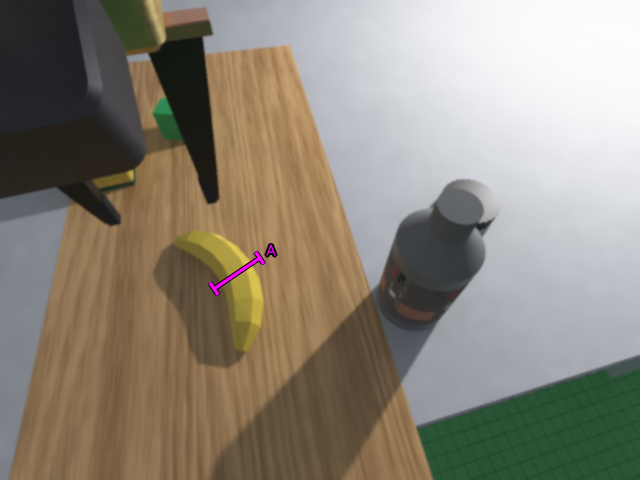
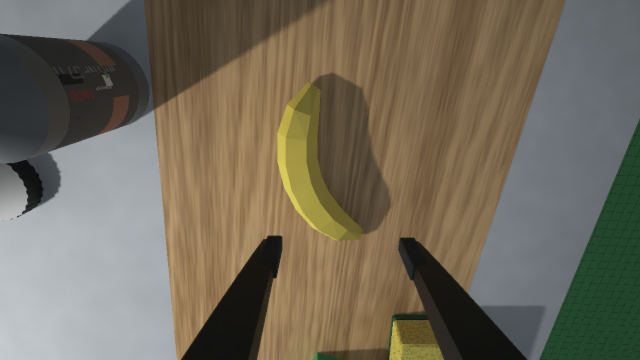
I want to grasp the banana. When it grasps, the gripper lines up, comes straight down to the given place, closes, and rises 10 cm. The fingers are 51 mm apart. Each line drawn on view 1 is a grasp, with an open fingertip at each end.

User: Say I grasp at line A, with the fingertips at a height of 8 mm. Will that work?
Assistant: Yes
